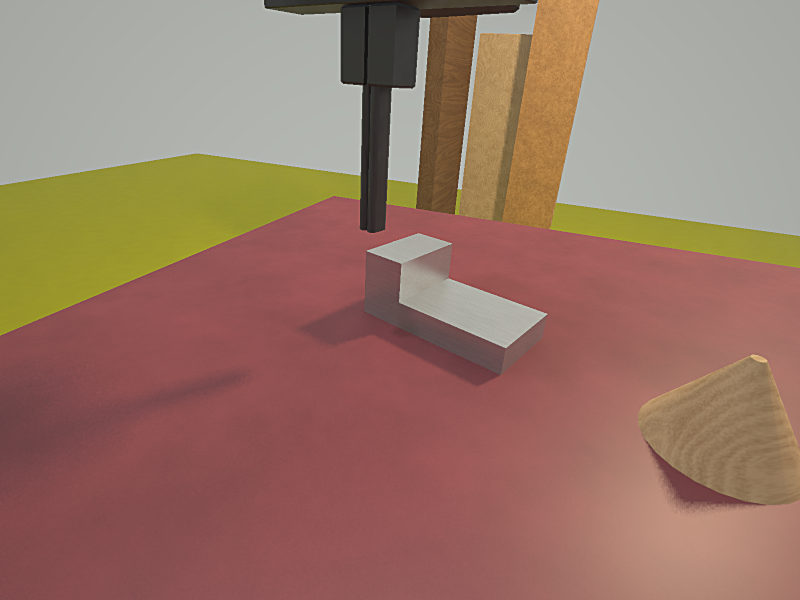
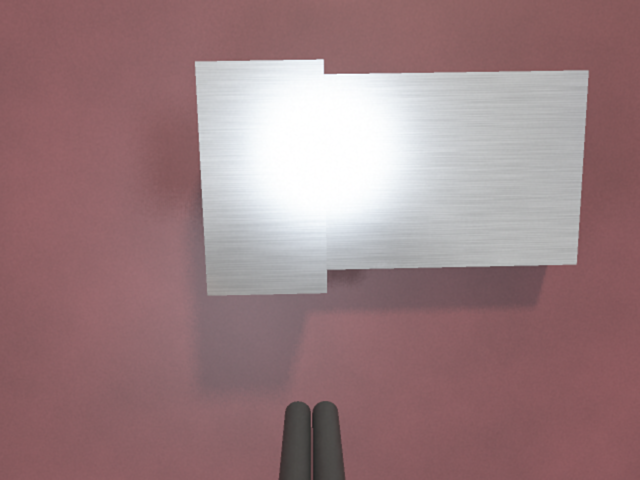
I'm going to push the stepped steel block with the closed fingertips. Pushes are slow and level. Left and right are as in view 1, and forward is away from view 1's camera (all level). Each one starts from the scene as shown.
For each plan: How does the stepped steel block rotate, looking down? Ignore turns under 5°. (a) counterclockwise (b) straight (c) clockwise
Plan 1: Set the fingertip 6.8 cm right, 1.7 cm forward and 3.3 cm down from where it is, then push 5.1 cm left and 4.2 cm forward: a
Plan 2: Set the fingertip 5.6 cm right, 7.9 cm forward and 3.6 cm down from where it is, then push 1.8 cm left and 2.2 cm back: a
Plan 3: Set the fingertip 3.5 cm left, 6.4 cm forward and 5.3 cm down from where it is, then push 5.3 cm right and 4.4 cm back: a
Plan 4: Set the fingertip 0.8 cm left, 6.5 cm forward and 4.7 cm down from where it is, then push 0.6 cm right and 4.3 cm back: a
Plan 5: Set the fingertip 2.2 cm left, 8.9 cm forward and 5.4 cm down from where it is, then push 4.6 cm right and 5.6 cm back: a
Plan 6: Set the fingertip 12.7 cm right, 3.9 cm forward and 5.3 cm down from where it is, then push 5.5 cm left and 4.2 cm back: c
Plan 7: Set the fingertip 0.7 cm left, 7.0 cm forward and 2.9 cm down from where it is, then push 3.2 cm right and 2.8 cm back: b
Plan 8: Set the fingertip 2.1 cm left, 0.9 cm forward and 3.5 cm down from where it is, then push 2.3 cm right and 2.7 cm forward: c
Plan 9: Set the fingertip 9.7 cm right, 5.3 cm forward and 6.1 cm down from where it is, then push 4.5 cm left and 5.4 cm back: c
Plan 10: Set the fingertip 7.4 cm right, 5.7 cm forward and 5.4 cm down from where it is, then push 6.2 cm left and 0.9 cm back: a
